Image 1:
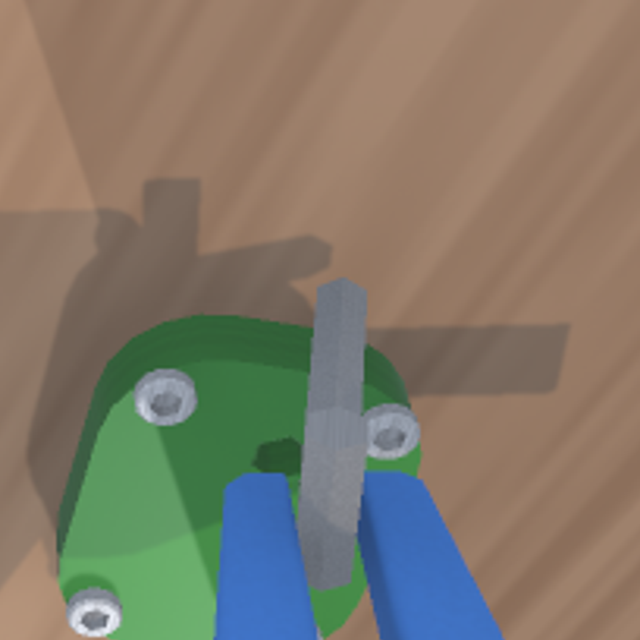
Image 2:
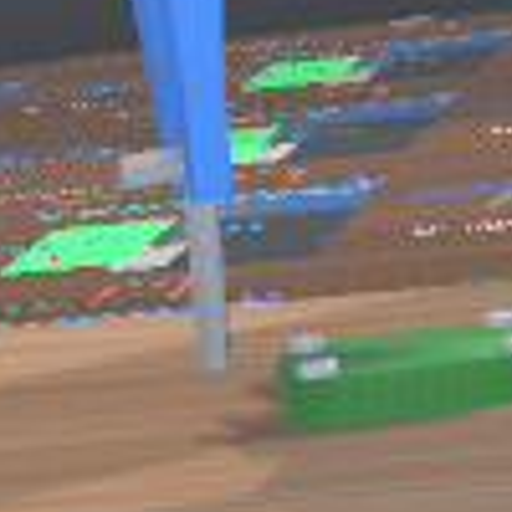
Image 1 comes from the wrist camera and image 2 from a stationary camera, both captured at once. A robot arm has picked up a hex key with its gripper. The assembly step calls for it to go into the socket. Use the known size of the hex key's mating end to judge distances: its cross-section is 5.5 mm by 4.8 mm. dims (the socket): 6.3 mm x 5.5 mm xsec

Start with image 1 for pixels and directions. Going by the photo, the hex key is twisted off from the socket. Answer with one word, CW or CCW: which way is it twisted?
CCW
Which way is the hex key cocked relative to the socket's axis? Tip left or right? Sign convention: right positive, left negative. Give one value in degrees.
10
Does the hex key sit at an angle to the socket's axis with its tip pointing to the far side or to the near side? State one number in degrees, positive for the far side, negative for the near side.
4
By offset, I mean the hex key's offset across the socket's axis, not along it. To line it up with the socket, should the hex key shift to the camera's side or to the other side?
the other side
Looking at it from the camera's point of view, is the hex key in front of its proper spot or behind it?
front
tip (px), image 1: (341, 298)
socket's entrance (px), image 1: (282, 461)
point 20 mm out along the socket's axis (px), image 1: (307, 599)
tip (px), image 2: (215, 368)
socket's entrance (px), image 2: (352, 353)
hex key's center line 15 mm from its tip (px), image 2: (208, 281)
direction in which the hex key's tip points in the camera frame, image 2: [0.12, 0.90, 0.43]
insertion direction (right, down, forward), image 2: [0.13, 0.96, 0.25]
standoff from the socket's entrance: 0.6 mm
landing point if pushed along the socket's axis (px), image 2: (216, 371)
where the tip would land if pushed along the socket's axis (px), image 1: (340, 294)
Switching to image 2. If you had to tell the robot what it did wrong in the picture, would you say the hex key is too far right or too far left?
I'd say it's too far left.
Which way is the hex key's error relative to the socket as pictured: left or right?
Left
